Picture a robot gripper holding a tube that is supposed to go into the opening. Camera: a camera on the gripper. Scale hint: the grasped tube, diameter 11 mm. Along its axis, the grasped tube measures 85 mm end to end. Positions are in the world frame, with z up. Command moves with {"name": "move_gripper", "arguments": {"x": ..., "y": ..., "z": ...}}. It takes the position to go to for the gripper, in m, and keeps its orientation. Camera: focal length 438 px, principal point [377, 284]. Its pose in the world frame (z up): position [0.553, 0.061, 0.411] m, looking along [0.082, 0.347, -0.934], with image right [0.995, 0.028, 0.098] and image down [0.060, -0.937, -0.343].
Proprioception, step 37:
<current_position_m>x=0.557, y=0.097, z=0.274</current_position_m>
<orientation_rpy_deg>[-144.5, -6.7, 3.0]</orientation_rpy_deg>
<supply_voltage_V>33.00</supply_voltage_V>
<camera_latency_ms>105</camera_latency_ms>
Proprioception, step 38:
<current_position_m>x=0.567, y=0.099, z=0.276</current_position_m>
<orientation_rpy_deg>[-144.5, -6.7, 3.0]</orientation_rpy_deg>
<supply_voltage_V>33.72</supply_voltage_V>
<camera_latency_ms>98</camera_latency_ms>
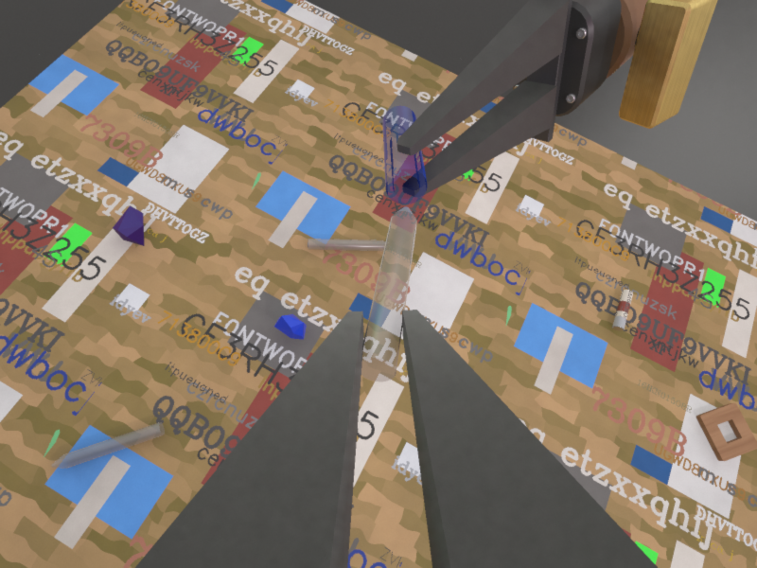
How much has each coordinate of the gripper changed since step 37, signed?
x=0.010, y=0.002, z=0.002

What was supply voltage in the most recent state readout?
33.72 V

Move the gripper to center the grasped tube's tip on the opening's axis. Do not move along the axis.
{"name": "move_gripper", "arguments": {"x": 0.566, "y": 0.102, "z": 0.284}}
